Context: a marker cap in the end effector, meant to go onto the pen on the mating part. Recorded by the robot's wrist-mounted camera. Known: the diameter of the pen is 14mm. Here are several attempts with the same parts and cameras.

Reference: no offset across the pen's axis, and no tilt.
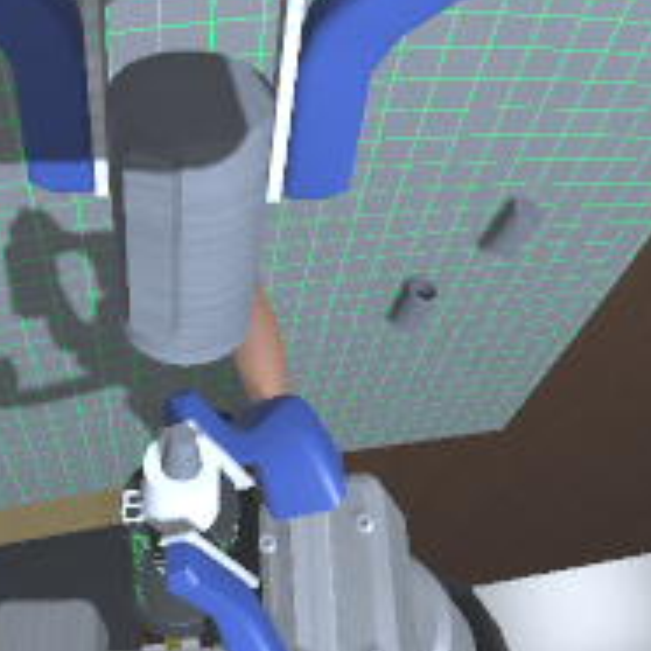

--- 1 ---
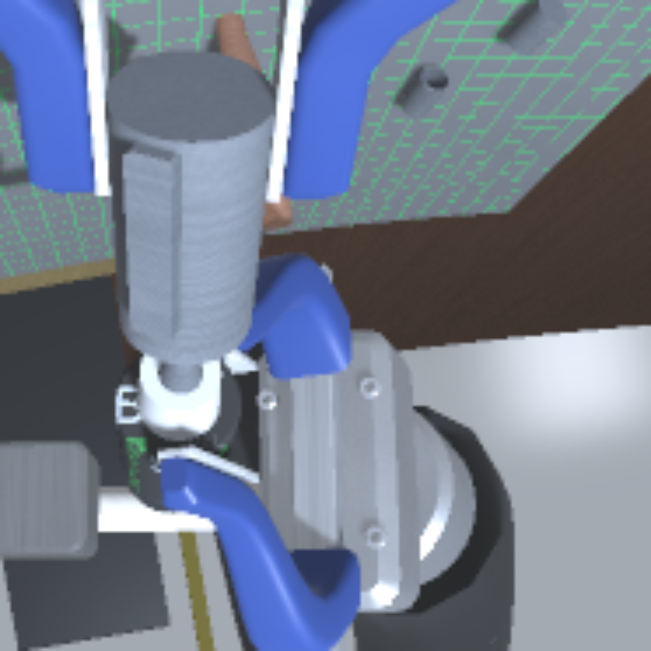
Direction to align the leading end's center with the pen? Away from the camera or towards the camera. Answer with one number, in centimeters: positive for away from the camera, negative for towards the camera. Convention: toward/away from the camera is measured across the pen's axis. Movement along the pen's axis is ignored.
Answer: 0.0
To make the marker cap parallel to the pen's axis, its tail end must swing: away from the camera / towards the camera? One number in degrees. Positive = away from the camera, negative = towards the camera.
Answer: -16
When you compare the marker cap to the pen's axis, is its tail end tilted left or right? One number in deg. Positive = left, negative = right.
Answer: 2
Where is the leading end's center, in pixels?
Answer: [185, 315]
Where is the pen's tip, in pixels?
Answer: [182, 351]

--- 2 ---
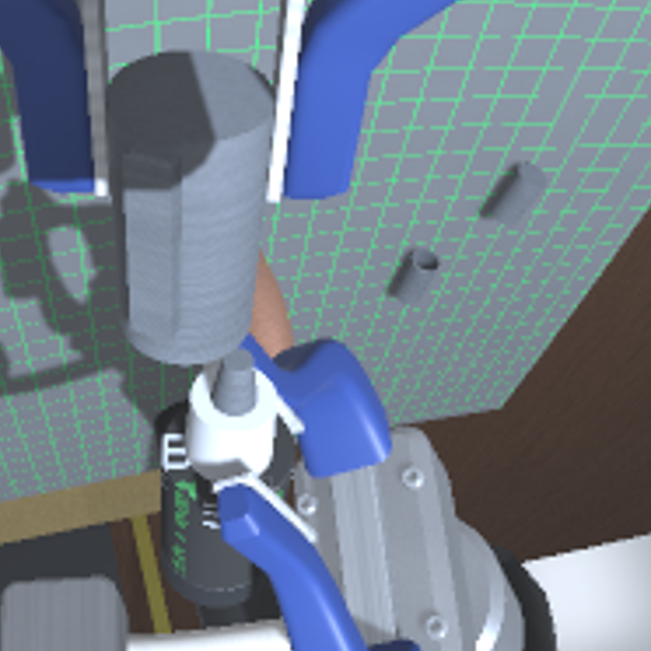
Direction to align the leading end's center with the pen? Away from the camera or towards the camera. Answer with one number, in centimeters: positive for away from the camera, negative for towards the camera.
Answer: -0.1
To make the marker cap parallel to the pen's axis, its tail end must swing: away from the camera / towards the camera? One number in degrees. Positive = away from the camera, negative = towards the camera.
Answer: 0
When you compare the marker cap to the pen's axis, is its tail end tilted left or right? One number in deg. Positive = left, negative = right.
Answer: 0
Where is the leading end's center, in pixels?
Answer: [185, 315]
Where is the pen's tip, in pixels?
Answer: [238, 359]
